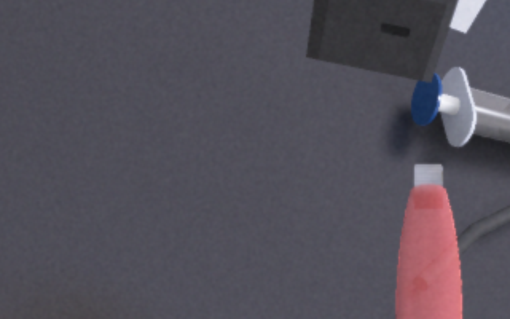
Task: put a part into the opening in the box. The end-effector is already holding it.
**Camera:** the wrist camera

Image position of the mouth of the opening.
(395, 30)

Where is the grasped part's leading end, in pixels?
(428, 167)

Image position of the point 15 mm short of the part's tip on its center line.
(428, 238)

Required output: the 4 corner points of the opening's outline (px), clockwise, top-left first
(381, 22), (410, 28), (408, 38), (379, 31)

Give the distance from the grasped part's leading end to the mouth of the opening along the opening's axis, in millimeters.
29

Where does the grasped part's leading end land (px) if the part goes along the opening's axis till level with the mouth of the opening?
(433, 42)

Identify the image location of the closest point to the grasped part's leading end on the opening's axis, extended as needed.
(386, 156)

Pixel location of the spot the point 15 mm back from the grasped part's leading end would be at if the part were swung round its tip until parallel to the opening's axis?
(425, 242)

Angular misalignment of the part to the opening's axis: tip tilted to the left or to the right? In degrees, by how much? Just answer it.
2 degrees left

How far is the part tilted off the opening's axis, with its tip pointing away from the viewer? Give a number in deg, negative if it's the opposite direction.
5

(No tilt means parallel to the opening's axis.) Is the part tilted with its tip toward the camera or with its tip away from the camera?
It's tilted 5° with its tip away from the camera.

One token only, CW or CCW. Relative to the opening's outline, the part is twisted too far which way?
CCW

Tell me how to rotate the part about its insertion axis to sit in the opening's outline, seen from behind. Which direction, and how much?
Clockwise, 16 degrees

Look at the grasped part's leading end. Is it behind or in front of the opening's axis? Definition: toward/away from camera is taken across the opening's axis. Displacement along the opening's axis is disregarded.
Behind

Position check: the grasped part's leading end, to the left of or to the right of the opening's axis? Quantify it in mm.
7 mm right

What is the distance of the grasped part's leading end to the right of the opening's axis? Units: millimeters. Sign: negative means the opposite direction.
7
